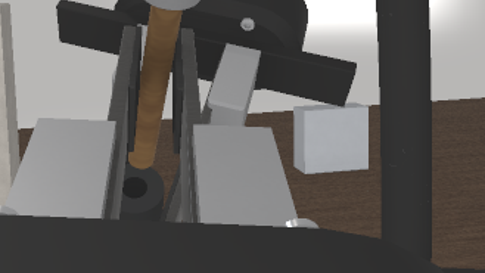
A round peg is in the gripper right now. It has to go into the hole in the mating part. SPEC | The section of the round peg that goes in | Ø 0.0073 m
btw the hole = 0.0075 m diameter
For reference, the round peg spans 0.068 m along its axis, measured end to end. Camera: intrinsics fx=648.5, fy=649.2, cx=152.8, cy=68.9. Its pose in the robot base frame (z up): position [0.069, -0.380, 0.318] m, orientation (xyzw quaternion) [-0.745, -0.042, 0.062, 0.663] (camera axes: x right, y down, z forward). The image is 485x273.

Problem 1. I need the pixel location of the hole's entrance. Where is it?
(134, 187)
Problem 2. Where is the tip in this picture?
(140, 160)
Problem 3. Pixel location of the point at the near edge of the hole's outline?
(134, 198)
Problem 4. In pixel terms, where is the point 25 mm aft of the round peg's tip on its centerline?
(151, 97)
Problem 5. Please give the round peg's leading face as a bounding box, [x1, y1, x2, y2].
[130, 152, 151, 168]
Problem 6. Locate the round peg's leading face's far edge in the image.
(140, 152)
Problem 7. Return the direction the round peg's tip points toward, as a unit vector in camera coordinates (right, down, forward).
[-0.12, 0.74, 0.66]
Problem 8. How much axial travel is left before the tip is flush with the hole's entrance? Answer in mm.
9.4 mm
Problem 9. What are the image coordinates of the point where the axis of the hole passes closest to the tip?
(134, 167)
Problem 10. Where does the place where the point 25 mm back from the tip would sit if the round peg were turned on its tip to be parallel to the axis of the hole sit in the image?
(141, 100)
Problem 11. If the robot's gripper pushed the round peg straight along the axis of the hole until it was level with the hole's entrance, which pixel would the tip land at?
(140, 179)
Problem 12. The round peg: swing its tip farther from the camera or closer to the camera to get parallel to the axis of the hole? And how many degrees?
3° farther
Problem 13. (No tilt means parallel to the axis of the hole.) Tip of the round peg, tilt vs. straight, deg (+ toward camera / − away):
3°
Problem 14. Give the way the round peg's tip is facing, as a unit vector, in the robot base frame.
[-0.23, 0.54, -0.81]
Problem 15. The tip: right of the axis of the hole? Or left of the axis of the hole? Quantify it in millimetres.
1.6 mm right
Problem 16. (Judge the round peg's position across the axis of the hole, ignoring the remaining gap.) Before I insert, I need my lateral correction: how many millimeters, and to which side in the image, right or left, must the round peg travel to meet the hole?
1.6 mm, left
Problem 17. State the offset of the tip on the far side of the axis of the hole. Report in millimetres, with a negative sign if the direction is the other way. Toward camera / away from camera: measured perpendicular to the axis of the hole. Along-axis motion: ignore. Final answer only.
2.7
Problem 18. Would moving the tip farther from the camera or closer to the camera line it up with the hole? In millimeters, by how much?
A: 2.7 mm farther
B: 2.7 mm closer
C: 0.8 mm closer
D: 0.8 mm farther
B
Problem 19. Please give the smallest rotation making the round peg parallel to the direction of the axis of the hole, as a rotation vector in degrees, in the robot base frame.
[3, -4, -4]
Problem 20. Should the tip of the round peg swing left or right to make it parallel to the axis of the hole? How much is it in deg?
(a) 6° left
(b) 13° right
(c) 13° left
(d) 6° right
d
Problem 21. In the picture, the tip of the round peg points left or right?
left
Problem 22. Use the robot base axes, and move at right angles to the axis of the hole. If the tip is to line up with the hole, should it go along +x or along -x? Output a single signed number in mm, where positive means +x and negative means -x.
-1.4
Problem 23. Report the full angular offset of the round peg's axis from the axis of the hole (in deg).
6
